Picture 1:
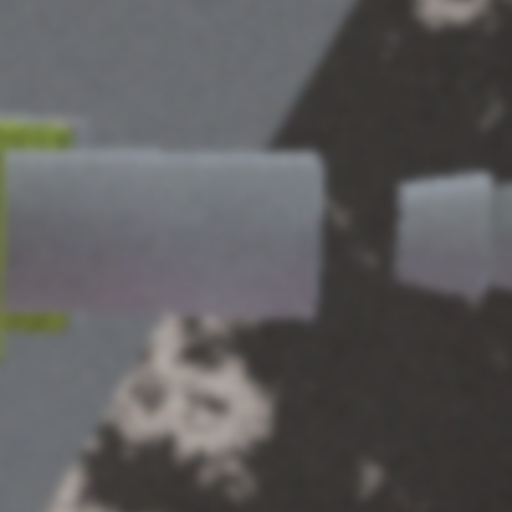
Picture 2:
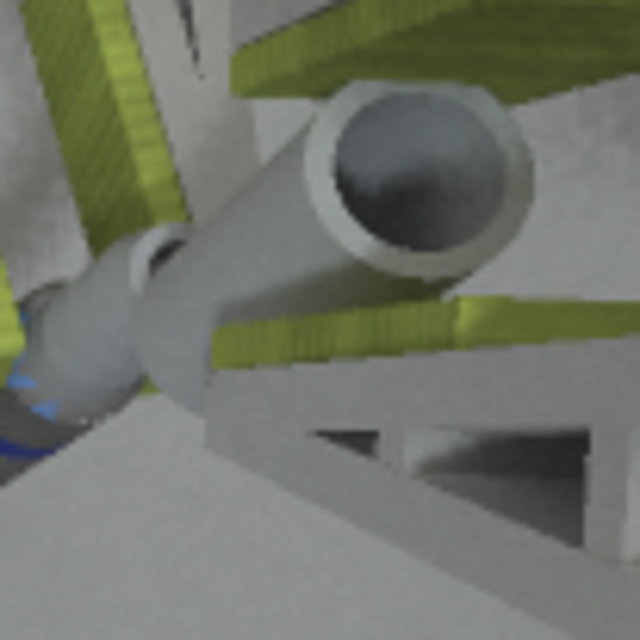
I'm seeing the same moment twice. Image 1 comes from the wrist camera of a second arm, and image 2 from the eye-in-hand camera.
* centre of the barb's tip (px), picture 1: (399, 233)
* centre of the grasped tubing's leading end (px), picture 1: (316, 237)
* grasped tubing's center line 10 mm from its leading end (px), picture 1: (163, 234)
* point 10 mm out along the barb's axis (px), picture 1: (239, 229)
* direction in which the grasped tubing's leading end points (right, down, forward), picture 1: [0.99, 0.04, -0.15]
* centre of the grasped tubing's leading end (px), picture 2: (227, 333)
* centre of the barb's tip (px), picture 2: (180, 271)
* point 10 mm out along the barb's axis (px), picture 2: (236, 229)
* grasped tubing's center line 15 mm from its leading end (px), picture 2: (321, 253)
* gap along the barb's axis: 5.2 mm
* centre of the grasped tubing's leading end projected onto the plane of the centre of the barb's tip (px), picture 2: (198, 352)
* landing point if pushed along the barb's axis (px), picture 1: (397, 239)

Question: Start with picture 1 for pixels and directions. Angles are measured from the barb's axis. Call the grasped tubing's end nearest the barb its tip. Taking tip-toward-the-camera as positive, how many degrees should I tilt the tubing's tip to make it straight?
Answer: 3.6 degrees

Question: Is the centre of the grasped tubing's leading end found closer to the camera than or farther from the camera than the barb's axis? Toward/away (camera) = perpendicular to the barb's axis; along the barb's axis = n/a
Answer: farther
